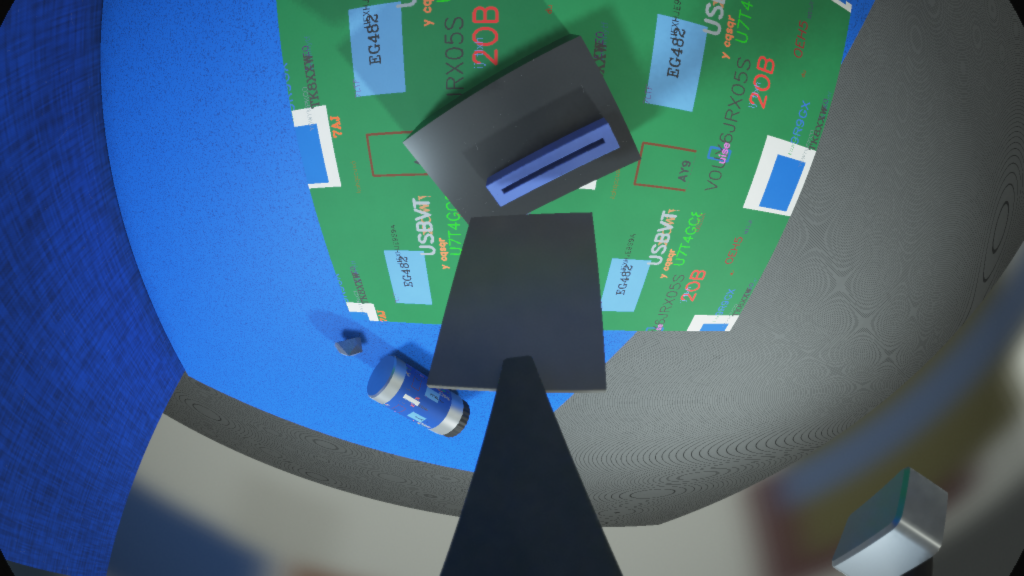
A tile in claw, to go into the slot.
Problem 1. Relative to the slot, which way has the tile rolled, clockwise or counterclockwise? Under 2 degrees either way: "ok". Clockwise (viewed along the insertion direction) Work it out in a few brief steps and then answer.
Across its tip, its midline runs from [472, 218] to [591, 213]
Matched to the slot, that would run from [481, 236] to [585, 193]
So it's rolled about 24° clockwise
Answer: Clockwise
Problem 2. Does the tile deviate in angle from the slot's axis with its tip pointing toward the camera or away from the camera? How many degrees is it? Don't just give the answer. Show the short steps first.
If it were straight, the tile would be seen about 30° from end-on
It's seen about 37° from end-on
Its back end leans 37 - 30 = 7° away from the camera, so its tip points toward the camera
Answer: 7 degrees toward
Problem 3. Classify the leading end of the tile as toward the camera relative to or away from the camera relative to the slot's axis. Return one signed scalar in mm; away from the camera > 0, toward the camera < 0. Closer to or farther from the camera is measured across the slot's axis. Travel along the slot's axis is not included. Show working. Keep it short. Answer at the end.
Tip at [530, 215], slot at [551, 165]
Gap along the axis ≈ 25.2 mm
Pushed straight in, it lands at [529, 194]
Its miss has a component of 26.1 px away from the camera
Scale that way ≈ 1.56 px/mm
Offset = 26.1 / 1.56 = 16.7 mm
Answer: 16.7
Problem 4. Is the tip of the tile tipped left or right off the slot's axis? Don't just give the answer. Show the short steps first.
Tip at [530, 215]
50 mm back along its center line: [523, 286]
If it were straight, that would be at [532, 276]
The difference has a component of 10.5 px left
At about 2.35 px/mm, that's 10.5 / 2.35 = 4.5 mm
Its back end leans asin(4.5 / 50) = 5° that way, so its tip points right
Answer: Right
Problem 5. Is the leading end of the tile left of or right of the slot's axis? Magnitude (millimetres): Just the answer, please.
14.4 mm left
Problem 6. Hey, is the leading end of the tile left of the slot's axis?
Yes
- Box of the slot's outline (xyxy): [501, 137, 605, 193]
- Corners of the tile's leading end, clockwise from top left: [471, 217], [591, 212], [591, 215], [472, 220]
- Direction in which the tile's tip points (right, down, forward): [0.10, -0.75, 0.65]
